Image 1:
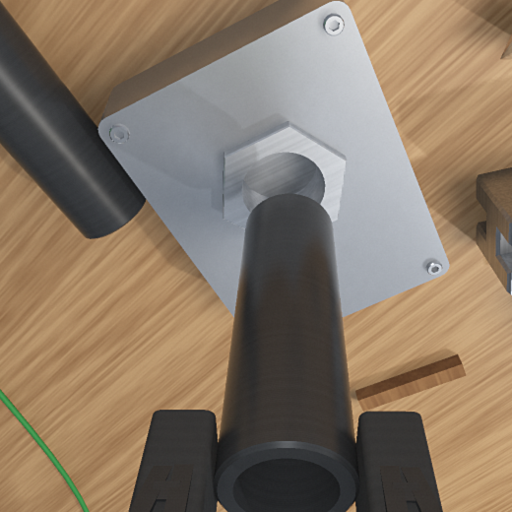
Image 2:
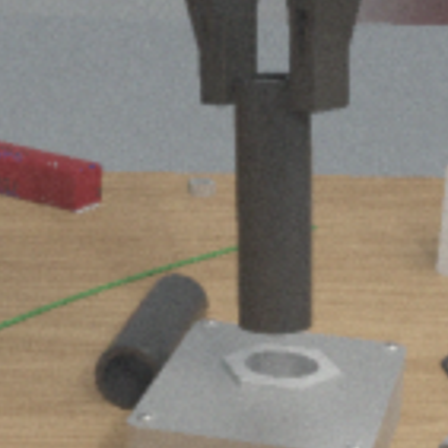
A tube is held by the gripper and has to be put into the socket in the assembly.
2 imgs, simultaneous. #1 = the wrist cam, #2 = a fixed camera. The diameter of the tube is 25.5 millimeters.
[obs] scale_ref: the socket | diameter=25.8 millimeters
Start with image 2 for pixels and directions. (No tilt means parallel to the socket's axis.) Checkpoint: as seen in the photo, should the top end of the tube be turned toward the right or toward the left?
right
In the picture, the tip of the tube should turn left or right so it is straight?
left
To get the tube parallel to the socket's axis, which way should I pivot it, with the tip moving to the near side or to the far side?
far side
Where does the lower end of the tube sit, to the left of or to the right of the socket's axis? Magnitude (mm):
2.9 mm left
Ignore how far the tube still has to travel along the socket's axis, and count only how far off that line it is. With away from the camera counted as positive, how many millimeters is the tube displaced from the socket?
-4.2 mm
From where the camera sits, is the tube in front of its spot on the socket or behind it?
in front
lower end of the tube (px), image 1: [289, 232]
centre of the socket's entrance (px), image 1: [283, 190]
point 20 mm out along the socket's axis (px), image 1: [291, 225]
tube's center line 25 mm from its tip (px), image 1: [288, 284]
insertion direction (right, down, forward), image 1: [-0.12, -0.57, 0.81]
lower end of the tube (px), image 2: [275, 324]
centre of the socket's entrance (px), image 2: [281, 364]
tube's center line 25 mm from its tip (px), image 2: [274, 252]
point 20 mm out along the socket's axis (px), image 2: [285, 309]
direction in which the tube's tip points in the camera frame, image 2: [0.03, 0.97, 0.22]
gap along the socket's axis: 15.7 mm
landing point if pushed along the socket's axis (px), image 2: [272, 368]
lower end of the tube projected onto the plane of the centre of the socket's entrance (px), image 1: [283, 204]
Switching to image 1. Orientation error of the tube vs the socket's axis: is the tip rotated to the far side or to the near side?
far side
